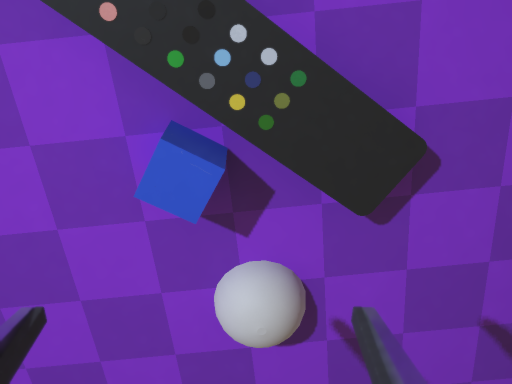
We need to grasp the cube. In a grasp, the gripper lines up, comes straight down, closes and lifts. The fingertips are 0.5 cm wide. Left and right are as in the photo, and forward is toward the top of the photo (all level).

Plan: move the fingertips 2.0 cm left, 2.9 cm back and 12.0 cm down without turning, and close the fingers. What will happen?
It slips out as the fingers close.

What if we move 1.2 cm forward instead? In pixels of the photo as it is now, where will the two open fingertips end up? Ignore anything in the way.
[36, 271] and [356, 272]

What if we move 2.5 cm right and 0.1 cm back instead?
[146, 313] and [447, 313]
